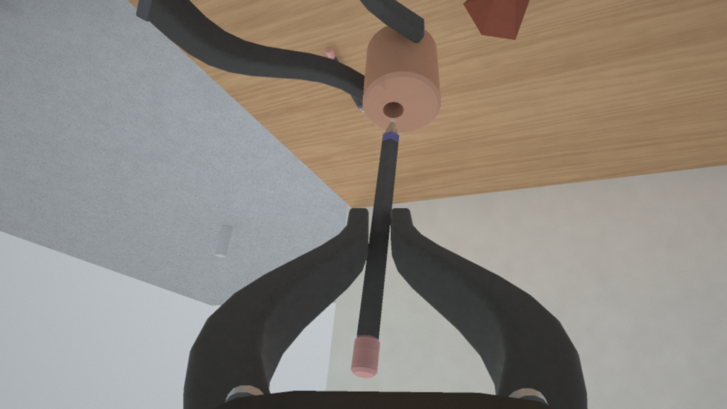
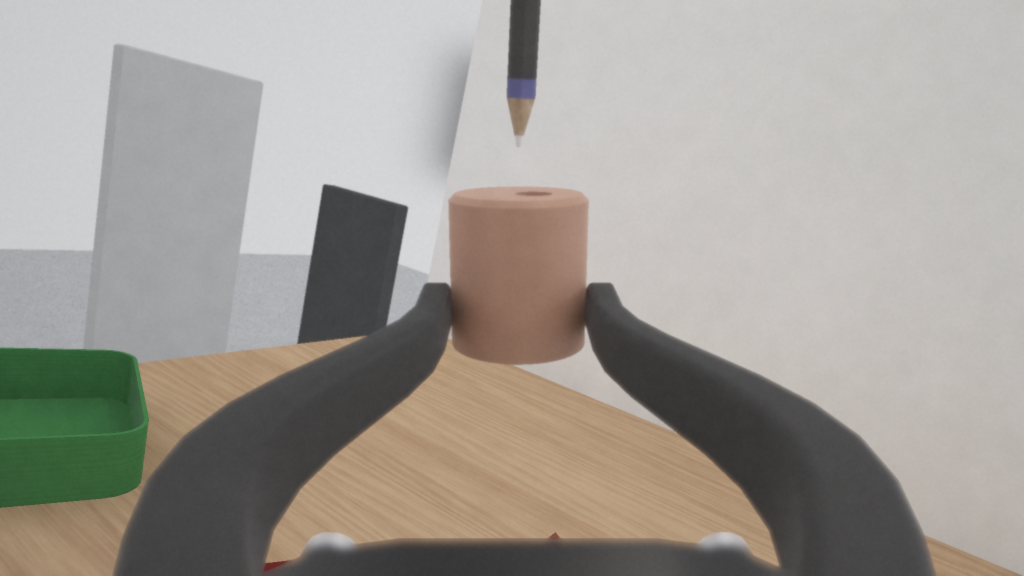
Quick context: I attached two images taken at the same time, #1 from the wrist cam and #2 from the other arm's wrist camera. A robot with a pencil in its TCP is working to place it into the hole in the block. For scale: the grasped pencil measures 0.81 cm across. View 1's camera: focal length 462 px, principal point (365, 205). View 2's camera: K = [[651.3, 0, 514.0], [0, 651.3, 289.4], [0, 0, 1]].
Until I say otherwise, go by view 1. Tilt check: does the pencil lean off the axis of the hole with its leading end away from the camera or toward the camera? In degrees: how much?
Toward, 1°

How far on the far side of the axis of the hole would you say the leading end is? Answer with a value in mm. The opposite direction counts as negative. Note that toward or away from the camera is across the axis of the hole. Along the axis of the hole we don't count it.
-5

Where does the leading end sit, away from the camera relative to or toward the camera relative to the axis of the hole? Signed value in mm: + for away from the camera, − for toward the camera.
-5

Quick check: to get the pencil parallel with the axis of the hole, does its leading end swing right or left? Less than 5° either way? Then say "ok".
ok

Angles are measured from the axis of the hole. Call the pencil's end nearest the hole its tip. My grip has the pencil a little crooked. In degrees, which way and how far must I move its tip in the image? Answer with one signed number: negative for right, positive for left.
4°

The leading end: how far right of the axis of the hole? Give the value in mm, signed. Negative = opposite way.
0
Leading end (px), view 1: (393, 119)
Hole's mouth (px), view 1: (393, 110)
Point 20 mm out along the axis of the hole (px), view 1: (392, 140)
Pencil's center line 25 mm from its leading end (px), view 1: (388, 160)
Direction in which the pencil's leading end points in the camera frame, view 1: [0.11, -0.79, 0.60]
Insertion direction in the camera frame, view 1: [0.05, -0.79, 0.61]
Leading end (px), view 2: (518, 147)
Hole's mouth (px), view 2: (533, 193)
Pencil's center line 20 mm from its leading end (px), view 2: (522, 62)
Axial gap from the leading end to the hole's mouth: 12 mm
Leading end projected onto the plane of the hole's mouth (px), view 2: (518, 194)
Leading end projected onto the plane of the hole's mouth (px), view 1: (393, 102)

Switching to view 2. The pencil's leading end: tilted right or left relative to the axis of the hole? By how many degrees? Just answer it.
Left, 3°

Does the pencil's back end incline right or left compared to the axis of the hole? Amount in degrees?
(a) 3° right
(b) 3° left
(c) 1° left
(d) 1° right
a
